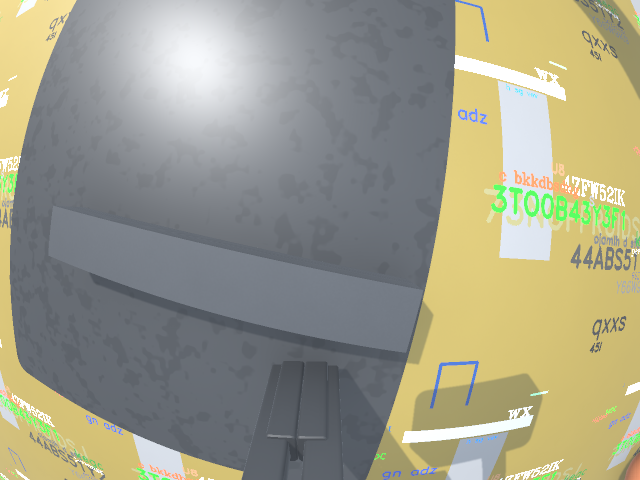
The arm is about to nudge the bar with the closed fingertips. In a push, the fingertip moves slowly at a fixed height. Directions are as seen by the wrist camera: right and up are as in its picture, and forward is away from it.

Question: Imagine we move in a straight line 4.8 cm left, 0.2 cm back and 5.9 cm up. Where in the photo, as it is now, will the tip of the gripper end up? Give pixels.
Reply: [191, 235]

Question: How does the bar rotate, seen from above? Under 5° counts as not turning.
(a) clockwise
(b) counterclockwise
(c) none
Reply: b
